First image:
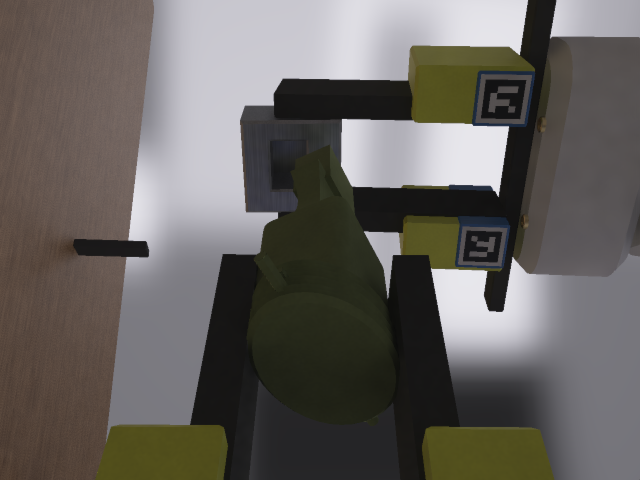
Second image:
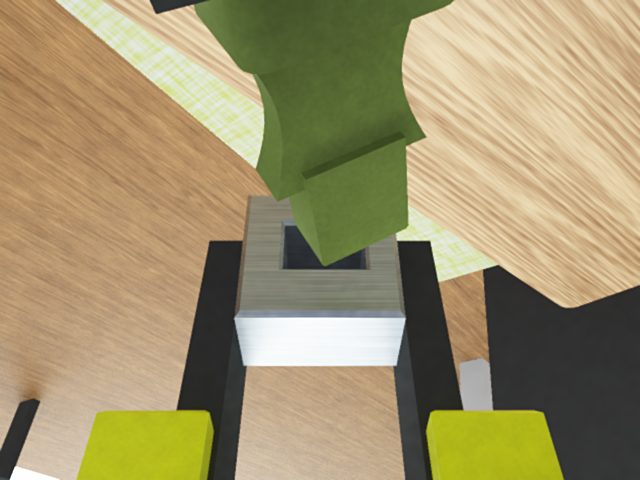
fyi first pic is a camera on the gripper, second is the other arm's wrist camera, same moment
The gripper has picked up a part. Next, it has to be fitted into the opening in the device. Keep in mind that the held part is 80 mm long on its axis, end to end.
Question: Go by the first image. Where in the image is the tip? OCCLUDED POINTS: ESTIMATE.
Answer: (324,172)
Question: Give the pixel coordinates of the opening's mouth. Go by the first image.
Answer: (288,166)
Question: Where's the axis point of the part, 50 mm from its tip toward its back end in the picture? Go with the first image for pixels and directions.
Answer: (325,273)
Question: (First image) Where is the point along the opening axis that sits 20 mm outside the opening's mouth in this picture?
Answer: (287,189)
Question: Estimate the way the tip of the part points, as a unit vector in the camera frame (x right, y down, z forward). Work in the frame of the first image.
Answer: [0.00, -0.57, 0.82]
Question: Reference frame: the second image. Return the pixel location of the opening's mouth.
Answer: (324,244)
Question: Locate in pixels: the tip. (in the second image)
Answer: (351,227)
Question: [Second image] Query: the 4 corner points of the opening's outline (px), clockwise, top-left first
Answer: (284,223), (363,223), (366,266), (282,266)
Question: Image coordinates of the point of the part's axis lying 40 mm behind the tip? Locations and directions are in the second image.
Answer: (321,11)
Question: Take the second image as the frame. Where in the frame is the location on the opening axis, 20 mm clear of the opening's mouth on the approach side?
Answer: (325,174)
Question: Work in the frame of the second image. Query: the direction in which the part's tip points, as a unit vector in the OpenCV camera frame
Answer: [0.13, 0.67, 0.73]
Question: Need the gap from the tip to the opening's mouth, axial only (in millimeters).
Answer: 18.1 mm
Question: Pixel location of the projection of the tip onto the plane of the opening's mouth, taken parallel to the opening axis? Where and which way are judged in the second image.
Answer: (347,288)
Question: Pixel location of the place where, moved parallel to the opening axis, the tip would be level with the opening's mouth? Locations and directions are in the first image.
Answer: (322,153)
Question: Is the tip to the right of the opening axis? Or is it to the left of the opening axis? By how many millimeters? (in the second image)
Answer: Right, 5.0 mm
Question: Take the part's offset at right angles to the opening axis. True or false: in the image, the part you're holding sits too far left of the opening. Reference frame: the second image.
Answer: False
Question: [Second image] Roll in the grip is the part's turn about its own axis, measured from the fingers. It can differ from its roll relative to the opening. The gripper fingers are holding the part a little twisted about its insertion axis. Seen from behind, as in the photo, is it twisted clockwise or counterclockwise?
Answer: Counterclockwise
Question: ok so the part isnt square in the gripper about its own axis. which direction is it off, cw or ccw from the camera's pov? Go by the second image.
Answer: ccw
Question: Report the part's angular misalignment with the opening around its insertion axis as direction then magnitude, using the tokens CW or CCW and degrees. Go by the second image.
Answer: CCW 26
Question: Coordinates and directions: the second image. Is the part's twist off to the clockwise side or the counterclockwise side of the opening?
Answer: counterclockwise
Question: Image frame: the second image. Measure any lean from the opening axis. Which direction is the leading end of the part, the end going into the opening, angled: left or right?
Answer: right
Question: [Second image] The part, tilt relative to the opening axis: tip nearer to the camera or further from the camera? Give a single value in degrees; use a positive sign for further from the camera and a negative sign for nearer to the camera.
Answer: -1
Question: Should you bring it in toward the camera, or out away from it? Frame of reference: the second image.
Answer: Out away from it
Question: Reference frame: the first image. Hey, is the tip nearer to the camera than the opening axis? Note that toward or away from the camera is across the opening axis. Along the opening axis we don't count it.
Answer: Yes
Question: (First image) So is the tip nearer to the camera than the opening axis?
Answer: Yes
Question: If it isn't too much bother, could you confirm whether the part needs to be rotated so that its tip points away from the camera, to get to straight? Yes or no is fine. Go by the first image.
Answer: Yes
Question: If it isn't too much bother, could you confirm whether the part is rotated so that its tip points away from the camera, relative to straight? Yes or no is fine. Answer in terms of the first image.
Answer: No
